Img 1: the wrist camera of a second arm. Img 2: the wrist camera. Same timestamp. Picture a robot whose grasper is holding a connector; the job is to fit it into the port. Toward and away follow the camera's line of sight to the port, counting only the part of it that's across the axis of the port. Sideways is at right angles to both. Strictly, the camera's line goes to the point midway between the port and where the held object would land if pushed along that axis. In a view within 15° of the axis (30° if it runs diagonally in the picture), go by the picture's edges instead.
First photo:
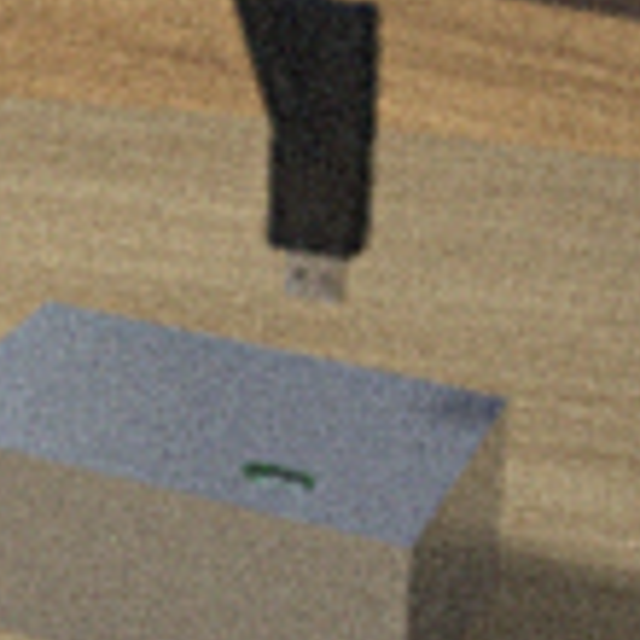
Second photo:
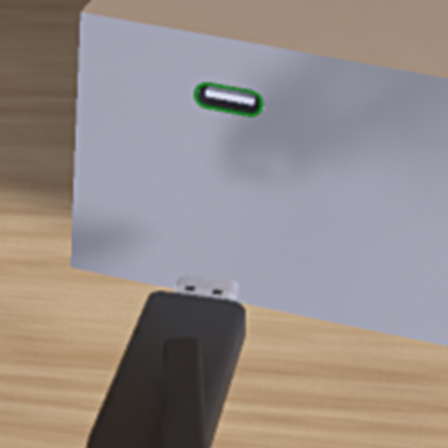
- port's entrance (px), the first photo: (277, 476)
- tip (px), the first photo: (315, 296)
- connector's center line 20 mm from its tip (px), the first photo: (322, 152)
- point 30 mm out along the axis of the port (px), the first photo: (278, 264)
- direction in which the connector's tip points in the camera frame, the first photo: [-0.06, 0.87, 0.49]
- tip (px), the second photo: (209, 283)
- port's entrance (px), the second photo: (228, 99)
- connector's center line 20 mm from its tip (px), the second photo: (173, 380)
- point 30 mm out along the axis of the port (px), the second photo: (177, 202)
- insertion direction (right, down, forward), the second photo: [0.23, -0.59, 0.77]
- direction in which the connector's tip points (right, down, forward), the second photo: [0.23, -0.66, 0.71]
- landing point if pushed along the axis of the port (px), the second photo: (233, 223)
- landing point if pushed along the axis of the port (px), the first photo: (313, 405)

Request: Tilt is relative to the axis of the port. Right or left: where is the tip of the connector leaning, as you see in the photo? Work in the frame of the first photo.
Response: left

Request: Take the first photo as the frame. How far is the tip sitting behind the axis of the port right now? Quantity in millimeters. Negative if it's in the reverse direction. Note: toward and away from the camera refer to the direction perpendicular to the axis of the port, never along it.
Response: 18.2

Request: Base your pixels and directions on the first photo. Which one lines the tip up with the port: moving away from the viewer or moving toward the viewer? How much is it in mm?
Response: toward, 18.2 mm

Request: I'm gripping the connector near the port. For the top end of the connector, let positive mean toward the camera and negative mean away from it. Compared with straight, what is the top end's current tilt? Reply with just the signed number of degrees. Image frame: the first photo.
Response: -5

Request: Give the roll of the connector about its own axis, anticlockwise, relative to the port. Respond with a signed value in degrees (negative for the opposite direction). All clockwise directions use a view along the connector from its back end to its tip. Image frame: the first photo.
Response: 5
